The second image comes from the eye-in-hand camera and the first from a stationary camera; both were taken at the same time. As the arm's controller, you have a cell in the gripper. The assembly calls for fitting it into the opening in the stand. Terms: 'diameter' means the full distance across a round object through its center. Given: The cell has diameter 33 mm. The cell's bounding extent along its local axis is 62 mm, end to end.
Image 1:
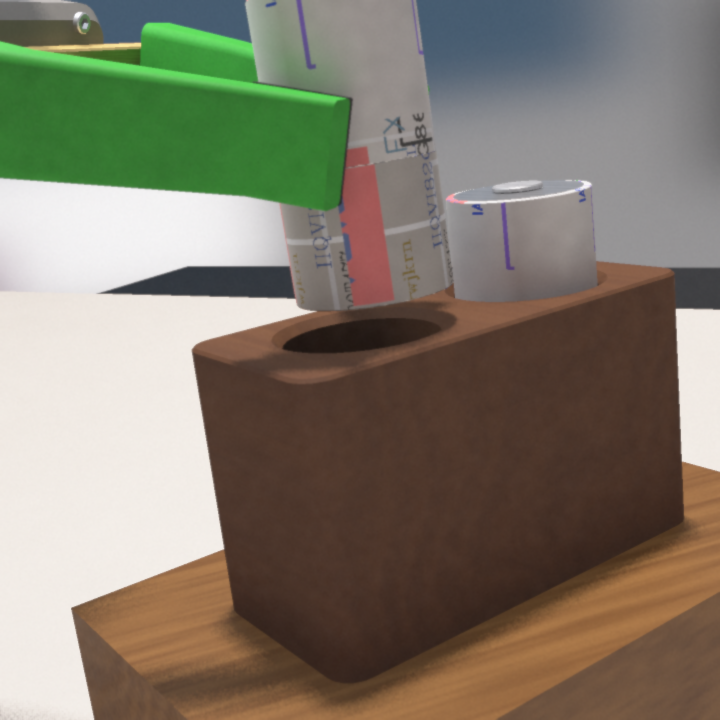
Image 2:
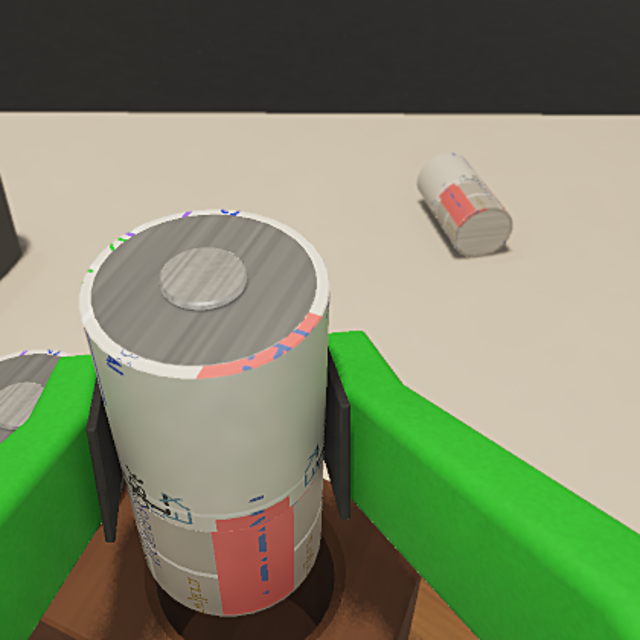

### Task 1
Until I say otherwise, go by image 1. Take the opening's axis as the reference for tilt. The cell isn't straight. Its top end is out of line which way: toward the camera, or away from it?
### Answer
away
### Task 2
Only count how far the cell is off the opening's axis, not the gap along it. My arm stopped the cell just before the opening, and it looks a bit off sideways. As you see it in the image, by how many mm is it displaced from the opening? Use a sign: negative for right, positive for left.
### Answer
-4 mm
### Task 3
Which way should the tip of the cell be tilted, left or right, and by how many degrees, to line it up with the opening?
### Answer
Left, 2.0 degrees
